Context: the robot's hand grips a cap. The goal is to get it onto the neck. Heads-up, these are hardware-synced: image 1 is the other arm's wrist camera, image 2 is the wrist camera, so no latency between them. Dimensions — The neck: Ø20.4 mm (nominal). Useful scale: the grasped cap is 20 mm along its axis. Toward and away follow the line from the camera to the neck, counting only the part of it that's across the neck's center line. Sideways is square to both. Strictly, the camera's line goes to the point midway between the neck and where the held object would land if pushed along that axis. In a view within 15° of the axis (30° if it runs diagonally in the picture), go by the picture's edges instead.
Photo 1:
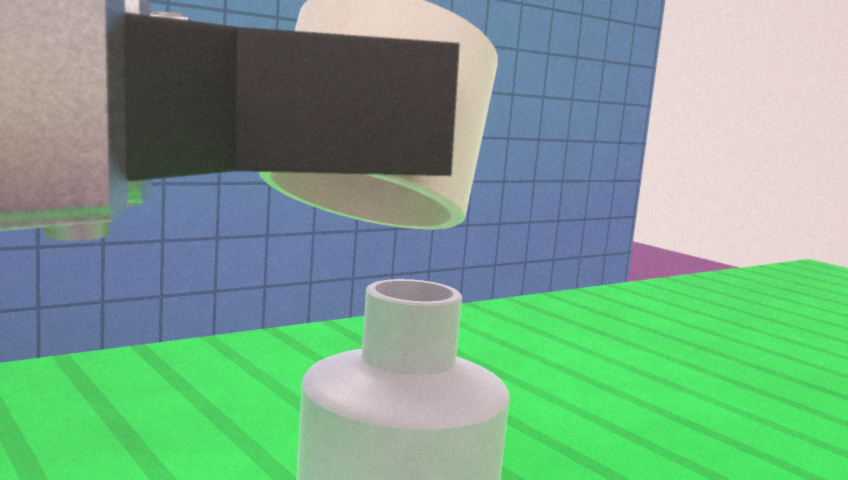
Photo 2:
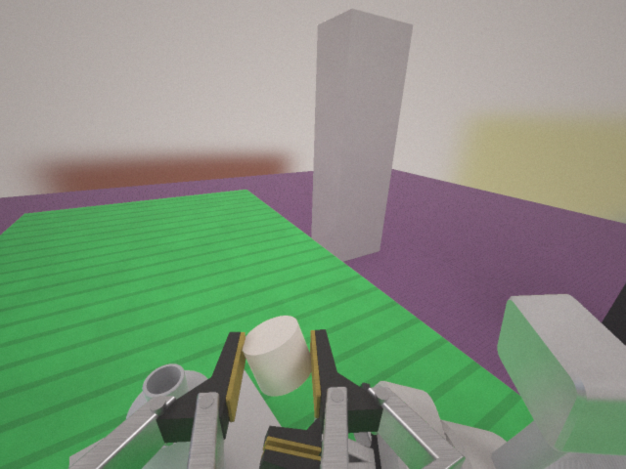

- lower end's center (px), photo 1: (361,198)
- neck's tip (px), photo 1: (414,290)
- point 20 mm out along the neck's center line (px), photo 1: (422,197)
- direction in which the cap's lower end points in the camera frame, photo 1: [-0.21, 0.96, -0.20]
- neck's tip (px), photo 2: (164,379)
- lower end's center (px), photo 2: (286,372)
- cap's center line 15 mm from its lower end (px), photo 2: (274,344)
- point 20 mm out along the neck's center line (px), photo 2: (156,352)
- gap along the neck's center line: 29 mm
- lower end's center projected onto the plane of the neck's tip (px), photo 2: (287,413)
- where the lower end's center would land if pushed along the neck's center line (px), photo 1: (345,423)

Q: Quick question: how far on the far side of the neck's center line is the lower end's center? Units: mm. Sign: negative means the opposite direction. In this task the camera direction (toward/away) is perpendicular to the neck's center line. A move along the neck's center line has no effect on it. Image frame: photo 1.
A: -70

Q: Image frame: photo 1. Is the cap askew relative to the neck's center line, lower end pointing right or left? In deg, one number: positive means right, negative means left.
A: -8

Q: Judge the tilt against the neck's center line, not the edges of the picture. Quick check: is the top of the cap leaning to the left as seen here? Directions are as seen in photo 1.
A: No.

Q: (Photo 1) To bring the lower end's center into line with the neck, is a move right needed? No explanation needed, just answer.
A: yes

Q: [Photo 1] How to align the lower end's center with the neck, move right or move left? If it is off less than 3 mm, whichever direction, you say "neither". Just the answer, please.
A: right

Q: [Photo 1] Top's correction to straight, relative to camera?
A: 22° toward the camera.

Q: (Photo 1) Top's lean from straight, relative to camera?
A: 22° away from the camera.

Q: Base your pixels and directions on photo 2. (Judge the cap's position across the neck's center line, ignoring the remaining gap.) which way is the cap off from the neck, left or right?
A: right

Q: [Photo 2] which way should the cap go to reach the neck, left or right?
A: left

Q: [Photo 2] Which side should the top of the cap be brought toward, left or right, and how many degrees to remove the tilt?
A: Right, 14°
